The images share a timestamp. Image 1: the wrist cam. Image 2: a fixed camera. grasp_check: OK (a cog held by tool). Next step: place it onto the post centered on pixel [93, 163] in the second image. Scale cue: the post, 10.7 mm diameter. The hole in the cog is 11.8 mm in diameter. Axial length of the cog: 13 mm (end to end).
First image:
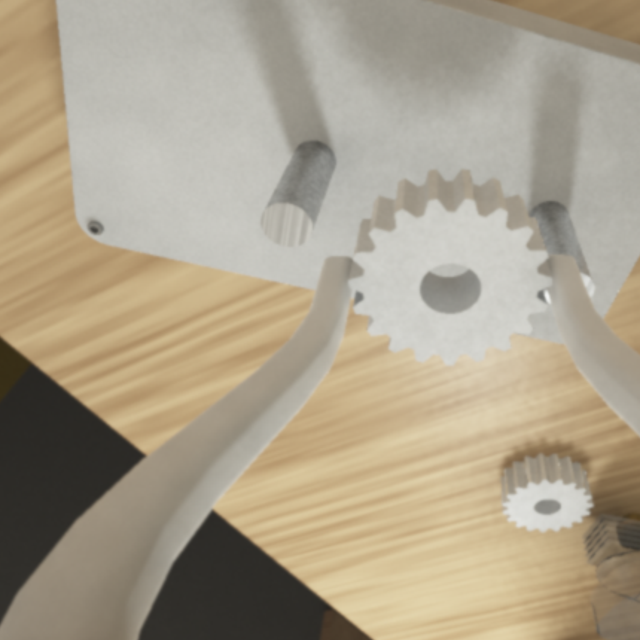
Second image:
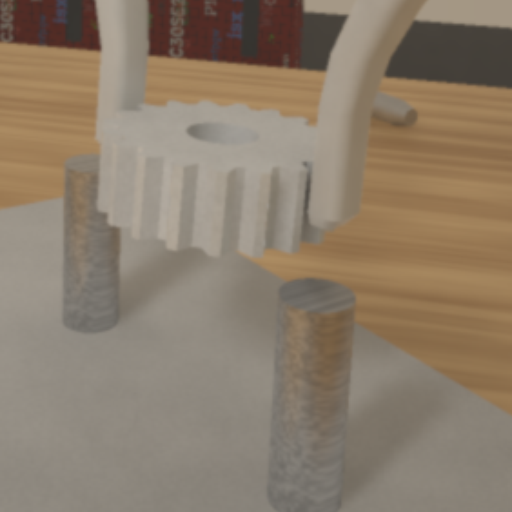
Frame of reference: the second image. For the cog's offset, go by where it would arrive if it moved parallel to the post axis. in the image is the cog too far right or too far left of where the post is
too far right

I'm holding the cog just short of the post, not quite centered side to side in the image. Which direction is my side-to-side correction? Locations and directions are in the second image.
Leftward.

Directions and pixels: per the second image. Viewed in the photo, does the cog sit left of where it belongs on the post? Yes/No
No

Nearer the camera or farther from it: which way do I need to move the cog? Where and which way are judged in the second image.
Farther from it.

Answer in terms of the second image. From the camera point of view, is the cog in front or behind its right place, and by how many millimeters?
In front, 26.3 mm

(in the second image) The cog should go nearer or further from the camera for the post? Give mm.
Further, 26.3 mm.

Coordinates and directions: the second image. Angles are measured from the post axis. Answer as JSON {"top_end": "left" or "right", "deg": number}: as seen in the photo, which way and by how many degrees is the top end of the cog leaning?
{"top_end": "right", "deg": 2}

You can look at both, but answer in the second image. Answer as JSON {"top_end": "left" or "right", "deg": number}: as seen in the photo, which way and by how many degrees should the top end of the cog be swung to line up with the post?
{"top_end": "left", "deg": 2}

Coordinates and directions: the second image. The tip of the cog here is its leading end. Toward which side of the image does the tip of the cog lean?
Left
